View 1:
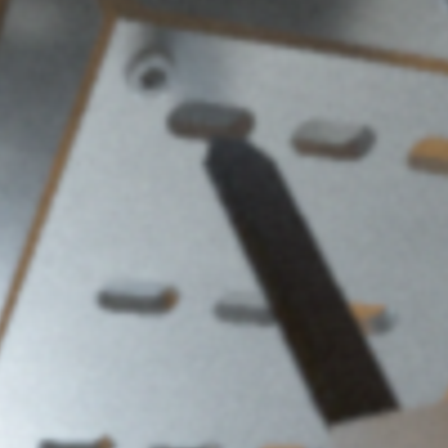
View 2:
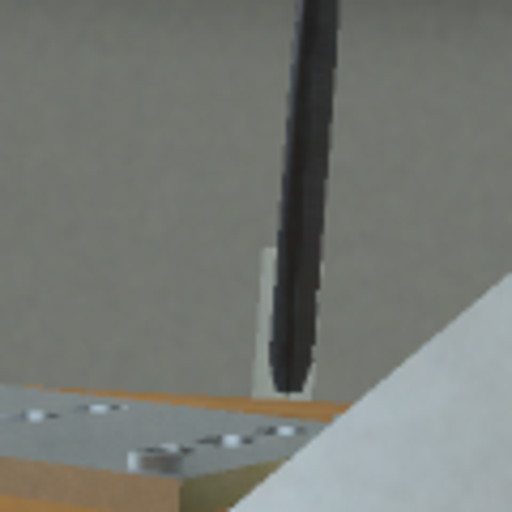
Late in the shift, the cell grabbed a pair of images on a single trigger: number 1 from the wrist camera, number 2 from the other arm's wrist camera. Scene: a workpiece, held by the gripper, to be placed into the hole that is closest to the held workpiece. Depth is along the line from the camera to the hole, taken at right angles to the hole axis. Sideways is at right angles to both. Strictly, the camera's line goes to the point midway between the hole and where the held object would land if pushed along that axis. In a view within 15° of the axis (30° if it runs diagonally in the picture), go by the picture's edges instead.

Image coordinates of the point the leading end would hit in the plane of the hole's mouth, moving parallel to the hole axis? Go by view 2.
(285, 431)

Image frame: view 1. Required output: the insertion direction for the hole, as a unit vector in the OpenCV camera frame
[-0.24, -0.67, 0.70]

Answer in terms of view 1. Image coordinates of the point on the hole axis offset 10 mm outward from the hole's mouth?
(235, 174)

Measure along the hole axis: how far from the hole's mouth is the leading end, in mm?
5.0 mm

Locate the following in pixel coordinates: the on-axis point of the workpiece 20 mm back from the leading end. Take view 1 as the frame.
(283, 254)

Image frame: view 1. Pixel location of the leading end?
(230, 144)

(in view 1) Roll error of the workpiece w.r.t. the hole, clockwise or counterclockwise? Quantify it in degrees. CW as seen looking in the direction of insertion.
0°

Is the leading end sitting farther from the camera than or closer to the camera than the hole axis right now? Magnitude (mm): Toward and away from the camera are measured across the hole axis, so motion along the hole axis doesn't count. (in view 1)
0.0 mm

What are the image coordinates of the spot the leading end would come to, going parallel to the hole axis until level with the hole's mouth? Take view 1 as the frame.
(217, 119)

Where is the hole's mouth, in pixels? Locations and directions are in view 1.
(211, 123)

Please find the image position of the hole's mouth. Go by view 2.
(283, 430)

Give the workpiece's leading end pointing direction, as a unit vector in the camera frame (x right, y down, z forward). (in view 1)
[-0.24, -0.67, 0.70]

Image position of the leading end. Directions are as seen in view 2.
(288, 392)

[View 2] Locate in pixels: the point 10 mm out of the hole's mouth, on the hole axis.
(289, 351)

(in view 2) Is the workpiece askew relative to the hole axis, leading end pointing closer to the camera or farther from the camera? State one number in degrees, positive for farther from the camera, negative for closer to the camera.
0
